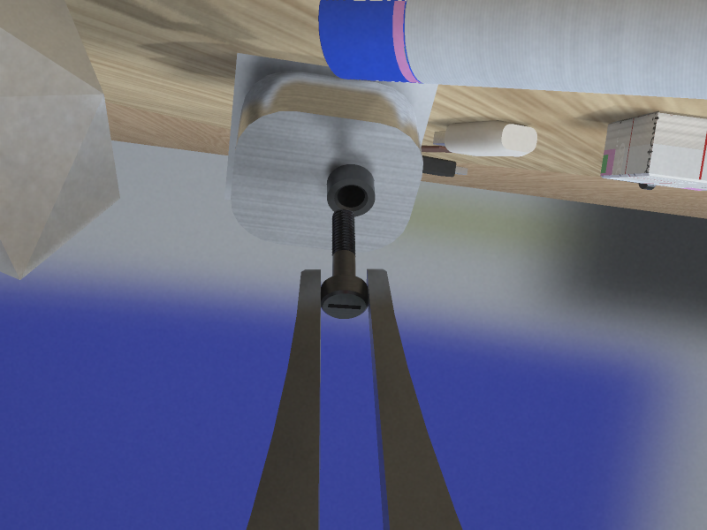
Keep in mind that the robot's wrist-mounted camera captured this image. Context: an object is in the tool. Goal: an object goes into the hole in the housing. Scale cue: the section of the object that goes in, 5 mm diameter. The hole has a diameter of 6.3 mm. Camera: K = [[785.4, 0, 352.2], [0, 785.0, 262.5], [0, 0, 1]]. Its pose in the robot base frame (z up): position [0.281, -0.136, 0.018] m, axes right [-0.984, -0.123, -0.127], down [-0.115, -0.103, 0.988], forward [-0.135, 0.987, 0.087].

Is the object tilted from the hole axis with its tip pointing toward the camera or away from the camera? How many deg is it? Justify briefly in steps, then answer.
Tip at (343, 215)
20 mm back along its center line: (344, 288)
If it were straight, that would be at (344, 278)
The difference has a component of 10.5 px away from the camera
At about 3.61 px/mm, that's 10.5 / 3.61 = 2.9 mm
Its back end leans asin(2.9 / 20) = 8° that way, so its tip points toward the camera
Answer: toward, 8°

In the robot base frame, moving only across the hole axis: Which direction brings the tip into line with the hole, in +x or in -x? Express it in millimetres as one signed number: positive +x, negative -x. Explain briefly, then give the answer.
Move right ≈ 1.9 mm, along [-0.98, -0.12, -0.16]
Move away from the camera ≈ 1.6 mm, along [-0.19, 0.58, 0.79]
x: 1.9 × -0.98 + 1.6 × -0.19 = -2.2 mm
Answer: -2.2

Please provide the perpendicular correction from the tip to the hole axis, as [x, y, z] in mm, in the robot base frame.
[-2.1, 0.7, 1.0]

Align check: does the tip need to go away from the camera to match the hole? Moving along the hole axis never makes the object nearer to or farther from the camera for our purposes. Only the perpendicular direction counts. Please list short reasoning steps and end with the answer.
Tip at (343, 215), hole at (351, 198)
Gap along the axis ≈ 8.4 mm
Pushed straight in, it lands at (342, 192)
Its miss has a component of 5.8 px toward the camera
Scale that way ≈ 3.53 px/mm
Offset = 5.8 / 3.53 = 1.6 mm
Answer: yes

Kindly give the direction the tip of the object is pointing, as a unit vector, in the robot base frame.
[0.02, 0.71, -0.70]

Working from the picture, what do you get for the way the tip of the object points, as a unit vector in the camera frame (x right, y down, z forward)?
[-0.02, -0.77, 0.64]

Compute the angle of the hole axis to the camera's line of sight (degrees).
37°

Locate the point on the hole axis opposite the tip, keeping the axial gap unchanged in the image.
(351, 221)
